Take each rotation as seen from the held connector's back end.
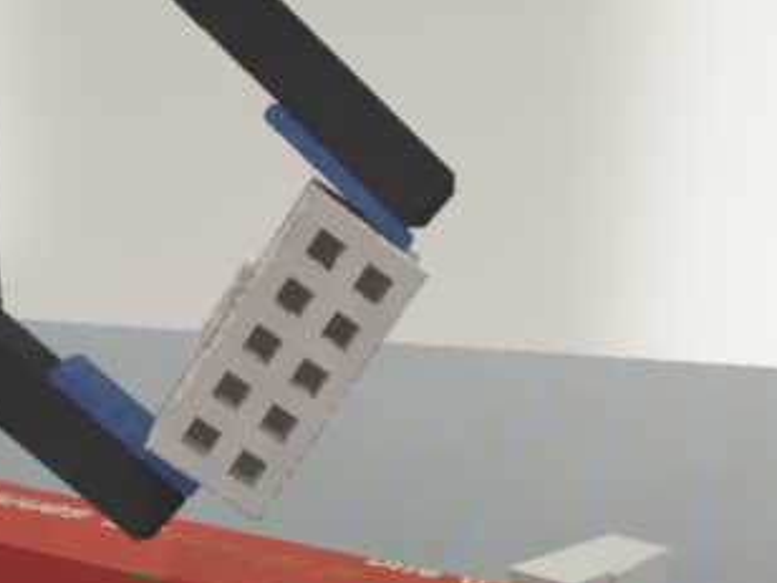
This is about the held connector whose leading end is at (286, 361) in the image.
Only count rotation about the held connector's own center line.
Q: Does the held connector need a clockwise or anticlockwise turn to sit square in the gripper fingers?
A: Anticlockwise
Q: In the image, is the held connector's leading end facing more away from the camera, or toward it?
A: Toward
